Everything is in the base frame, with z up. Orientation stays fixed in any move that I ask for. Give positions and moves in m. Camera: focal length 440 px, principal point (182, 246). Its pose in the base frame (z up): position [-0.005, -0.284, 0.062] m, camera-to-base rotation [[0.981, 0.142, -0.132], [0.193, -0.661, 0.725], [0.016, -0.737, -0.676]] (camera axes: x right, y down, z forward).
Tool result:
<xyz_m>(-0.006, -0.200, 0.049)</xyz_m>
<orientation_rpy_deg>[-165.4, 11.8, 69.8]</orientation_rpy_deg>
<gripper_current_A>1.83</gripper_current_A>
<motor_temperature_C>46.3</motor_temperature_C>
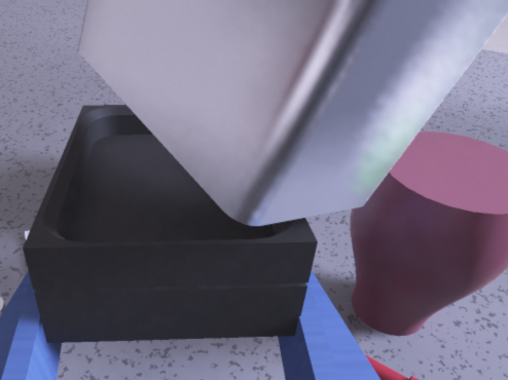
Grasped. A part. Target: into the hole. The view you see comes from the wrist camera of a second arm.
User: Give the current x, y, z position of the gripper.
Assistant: (-0.006, -0.200, 0.049)

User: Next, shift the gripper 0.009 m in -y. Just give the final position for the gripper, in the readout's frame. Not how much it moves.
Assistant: (-0.006, -0.209, 0.049)

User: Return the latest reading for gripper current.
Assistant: 1.83 A
